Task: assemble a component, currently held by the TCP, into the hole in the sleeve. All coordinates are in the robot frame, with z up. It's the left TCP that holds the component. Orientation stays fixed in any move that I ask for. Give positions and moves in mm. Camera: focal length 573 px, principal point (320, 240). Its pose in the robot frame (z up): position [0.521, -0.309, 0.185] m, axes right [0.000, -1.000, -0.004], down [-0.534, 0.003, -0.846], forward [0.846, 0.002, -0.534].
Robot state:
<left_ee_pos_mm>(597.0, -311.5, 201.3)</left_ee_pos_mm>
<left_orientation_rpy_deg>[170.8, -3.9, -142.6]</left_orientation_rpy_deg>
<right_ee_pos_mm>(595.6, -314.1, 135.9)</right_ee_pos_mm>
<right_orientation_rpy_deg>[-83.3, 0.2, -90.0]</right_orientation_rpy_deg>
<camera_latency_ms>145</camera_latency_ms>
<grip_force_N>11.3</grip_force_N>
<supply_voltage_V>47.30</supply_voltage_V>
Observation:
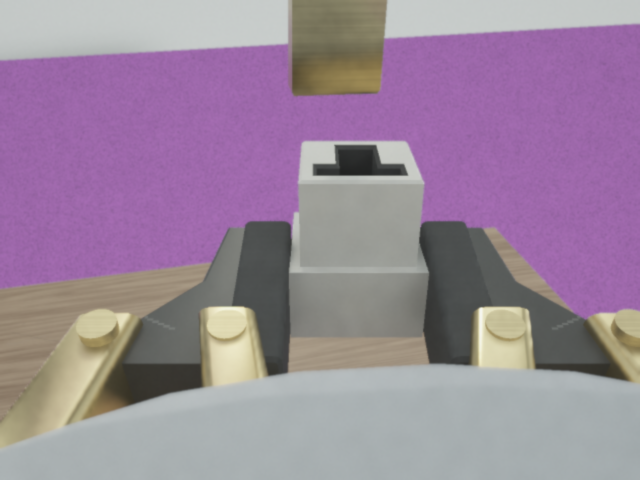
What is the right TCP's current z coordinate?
135.9 mm

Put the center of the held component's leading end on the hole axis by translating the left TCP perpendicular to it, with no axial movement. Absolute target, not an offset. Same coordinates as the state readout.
(597.1, -315.8, 201.3)

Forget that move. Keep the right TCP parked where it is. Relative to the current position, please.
(0.0, 0.0, 0.0)
